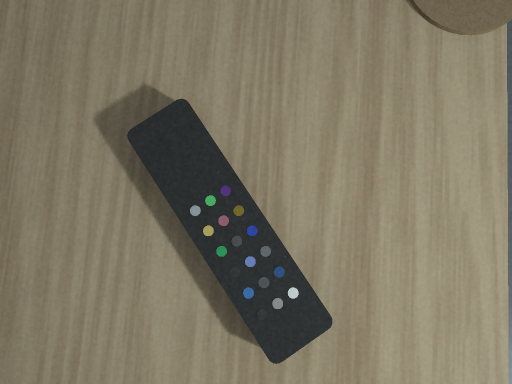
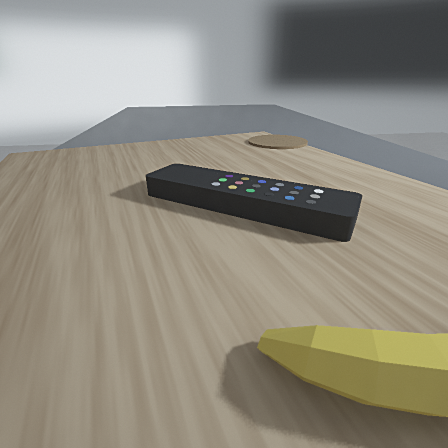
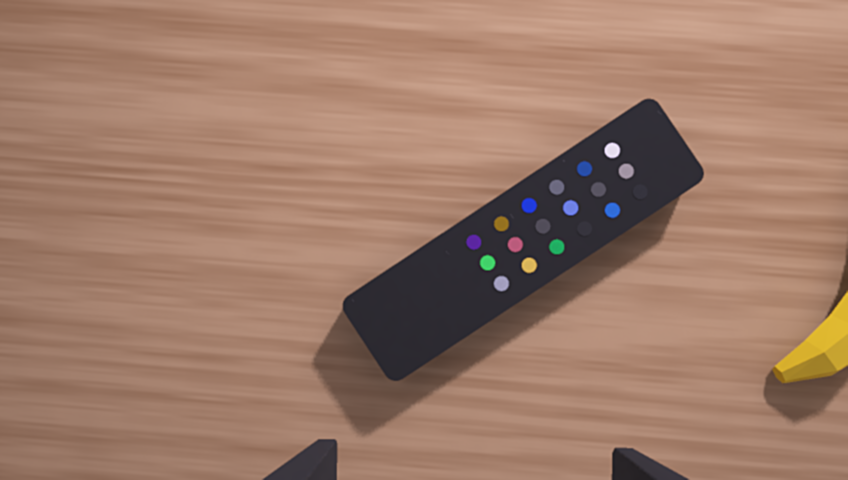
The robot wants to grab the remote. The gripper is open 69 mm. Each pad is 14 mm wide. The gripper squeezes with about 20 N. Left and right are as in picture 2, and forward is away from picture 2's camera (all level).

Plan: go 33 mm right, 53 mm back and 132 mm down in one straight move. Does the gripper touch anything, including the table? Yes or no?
No
